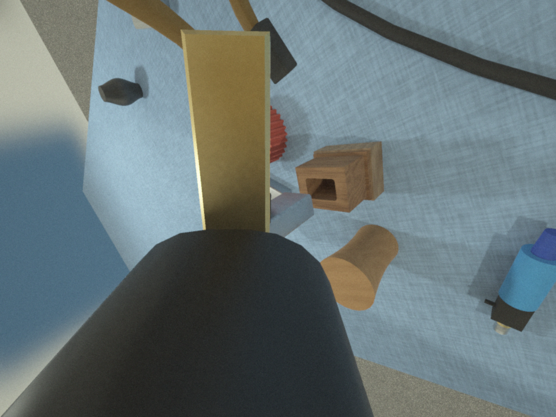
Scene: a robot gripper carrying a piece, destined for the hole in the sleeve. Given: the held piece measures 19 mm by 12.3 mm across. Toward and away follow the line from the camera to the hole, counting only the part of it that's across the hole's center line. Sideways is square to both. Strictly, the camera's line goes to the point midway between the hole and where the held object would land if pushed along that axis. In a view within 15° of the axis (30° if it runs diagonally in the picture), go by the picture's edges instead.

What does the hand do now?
Move the piece 3 mm toward the viewer. Then push it straight in.
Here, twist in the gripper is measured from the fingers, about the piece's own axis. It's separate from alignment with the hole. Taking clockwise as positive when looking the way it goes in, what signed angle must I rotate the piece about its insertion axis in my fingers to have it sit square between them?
9.7°
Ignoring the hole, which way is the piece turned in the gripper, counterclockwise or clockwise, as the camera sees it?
It's turned counterclockwise in the gripper.
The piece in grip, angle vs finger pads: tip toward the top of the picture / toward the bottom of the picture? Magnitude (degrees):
8.7° up
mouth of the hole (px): [320, 189]
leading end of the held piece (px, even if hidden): [299, 202]
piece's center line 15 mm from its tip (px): [282, 214]
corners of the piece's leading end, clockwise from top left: [286, 193], [310, 195], [313, 212], [289, 209]
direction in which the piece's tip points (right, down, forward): [0.66, -0.41, 0.63]
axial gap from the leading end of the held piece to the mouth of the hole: 18 mm
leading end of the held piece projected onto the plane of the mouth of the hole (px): [317, 191]
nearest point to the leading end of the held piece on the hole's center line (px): [303, 201]
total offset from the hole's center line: 3 mm
